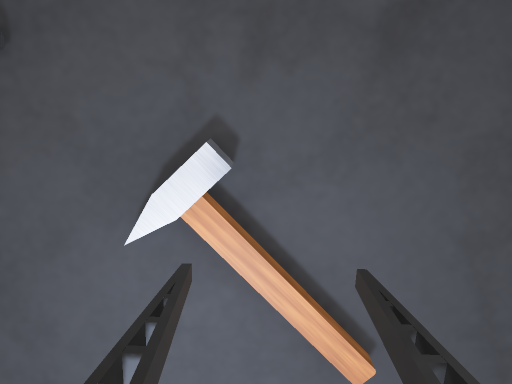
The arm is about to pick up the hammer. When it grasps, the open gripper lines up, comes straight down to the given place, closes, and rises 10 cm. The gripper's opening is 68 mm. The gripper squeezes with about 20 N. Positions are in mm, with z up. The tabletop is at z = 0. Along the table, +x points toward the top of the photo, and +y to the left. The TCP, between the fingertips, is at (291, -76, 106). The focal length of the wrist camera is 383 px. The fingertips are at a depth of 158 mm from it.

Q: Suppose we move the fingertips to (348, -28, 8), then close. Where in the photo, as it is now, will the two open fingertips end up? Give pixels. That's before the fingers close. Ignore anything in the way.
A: (136, 119) and (245, 123)

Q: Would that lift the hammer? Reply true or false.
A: false

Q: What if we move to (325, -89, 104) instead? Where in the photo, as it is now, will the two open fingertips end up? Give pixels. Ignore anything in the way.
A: (222, 191) and (392, 196)

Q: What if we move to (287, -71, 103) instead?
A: (180, 278) and (340, 283)

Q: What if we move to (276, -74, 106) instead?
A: (188, 304) and (349, 309)

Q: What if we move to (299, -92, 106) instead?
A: (229, 254) and (395, 260)
